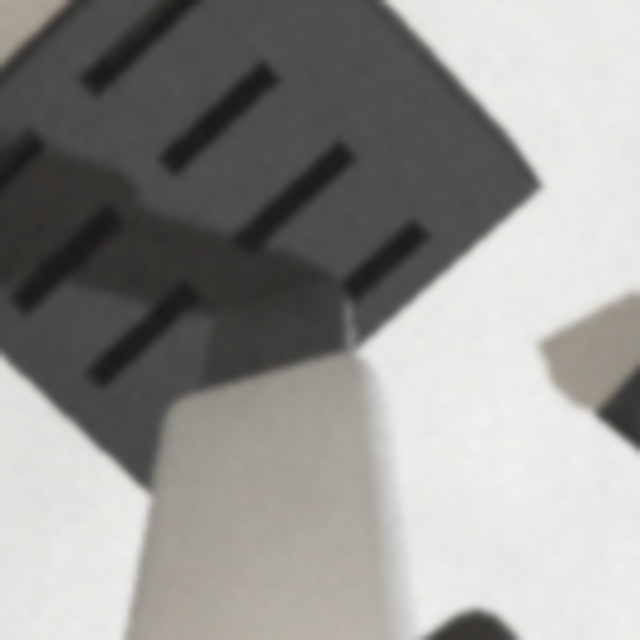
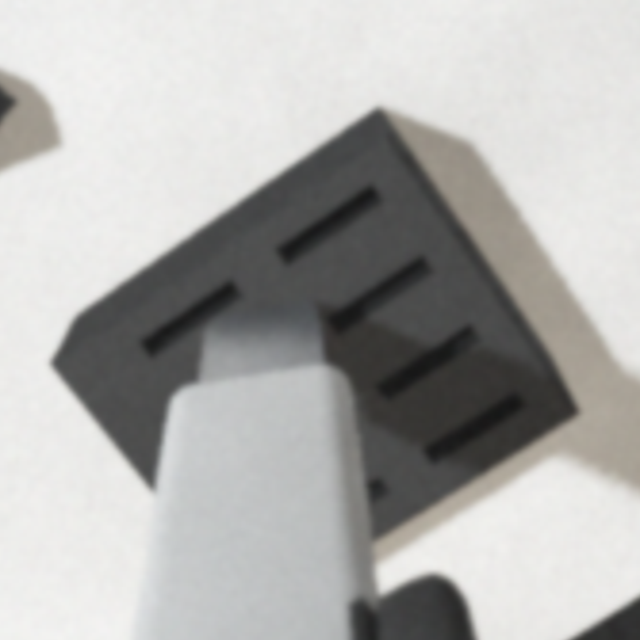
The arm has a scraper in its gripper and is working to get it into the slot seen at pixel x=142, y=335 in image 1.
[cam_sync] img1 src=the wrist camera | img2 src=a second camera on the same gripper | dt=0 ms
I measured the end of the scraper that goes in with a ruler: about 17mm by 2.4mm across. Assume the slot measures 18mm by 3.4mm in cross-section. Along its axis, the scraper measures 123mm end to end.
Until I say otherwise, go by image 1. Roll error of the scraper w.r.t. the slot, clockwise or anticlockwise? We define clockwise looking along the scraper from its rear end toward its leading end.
clockwise
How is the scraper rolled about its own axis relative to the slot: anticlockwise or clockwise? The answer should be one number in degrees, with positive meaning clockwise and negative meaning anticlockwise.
26
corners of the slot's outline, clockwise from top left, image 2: (325, 318), (422, 254), (434, 272), (337, 335)
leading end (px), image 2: (263, 311)
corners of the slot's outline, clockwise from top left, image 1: (82, 372), (184, 279), (203, 298), (101, 390)
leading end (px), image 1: (280, 297)
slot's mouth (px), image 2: (379, 295)
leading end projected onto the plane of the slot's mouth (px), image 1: (280, 296)
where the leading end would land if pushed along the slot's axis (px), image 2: (263, 311)
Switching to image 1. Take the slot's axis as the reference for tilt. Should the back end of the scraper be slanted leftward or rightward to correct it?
It should be slanted rightward.
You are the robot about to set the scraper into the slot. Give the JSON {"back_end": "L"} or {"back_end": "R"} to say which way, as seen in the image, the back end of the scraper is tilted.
{"back_end": "L"}
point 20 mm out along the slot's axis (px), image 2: (386, 336)
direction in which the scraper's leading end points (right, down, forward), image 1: [0.01, -0.33, 0.94]
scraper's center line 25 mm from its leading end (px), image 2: (262, 369)
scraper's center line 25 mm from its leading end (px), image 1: (278, 368)
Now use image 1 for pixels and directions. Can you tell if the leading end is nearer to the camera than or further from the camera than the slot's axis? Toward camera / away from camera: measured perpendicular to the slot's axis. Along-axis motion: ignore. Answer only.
nearer
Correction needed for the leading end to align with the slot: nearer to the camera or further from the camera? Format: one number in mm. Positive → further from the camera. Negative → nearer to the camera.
6
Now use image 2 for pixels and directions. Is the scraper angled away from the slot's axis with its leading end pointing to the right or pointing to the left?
left
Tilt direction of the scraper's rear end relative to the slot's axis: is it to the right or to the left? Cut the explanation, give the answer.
right
